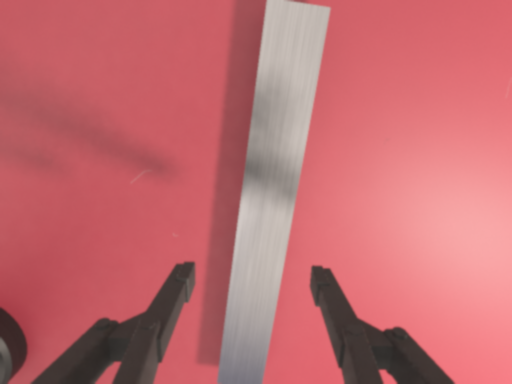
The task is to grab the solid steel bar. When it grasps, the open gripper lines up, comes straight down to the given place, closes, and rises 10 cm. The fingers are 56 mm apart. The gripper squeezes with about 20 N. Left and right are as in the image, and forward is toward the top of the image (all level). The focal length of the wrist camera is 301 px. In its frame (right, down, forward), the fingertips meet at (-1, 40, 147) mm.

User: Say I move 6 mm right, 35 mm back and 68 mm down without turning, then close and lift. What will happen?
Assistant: It swings in the fingers, since they grip too far from its center of mass.

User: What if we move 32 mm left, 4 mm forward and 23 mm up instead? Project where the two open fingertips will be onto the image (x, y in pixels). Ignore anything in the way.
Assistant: (106, 293) and (241, 297)

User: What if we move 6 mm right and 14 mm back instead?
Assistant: (210, 297) and (321, 300)

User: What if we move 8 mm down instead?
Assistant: (198, 264) and (307, 267)

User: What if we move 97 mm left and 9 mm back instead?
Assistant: (2, 287) and (114, 290)

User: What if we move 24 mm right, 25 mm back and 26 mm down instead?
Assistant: (247, 287) and (341, 290)

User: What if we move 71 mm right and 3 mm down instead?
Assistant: (339, 269) and (451, 273)

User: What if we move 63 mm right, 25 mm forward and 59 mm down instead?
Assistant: (308, 191) and (394, 194)

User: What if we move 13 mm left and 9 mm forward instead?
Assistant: (168, 255) and (284, 259)
